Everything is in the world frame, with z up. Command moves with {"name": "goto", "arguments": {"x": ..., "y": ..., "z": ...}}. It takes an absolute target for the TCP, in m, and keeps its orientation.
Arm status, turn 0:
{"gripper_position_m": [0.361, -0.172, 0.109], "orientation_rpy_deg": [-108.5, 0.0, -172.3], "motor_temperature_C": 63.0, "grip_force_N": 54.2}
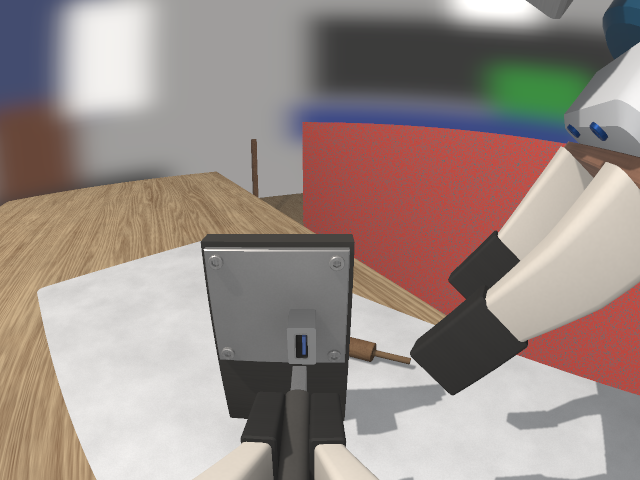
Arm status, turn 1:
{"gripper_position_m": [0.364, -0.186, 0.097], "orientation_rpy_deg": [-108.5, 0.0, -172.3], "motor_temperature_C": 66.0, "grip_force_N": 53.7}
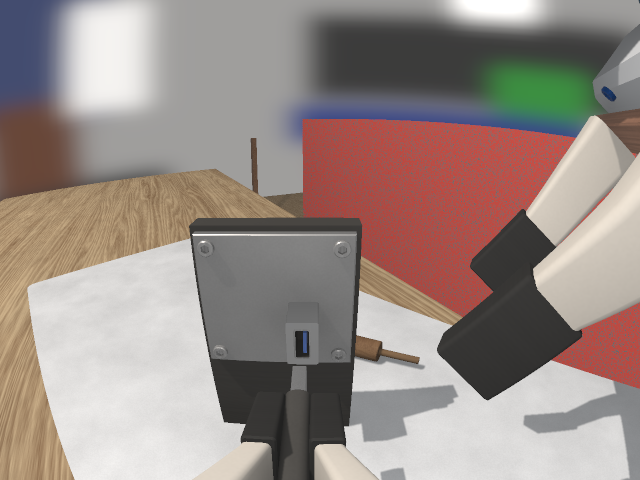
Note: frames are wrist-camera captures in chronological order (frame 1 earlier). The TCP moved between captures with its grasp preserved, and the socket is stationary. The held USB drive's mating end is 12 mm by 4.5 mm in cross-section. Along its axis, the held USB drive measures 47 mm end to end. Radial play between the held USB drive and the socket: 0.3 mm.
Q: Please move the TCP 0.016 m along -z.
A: {"name": "goto", "arguments": {"x": 0.364, "y": -0.186, "z": 0.081}}
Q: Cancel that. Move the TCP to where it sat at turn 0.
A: {"name": "goto", "arguments": {"x": 0.361, "y": -0.172, "z": 0.109}}
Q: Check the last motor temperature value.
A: 66.0 C
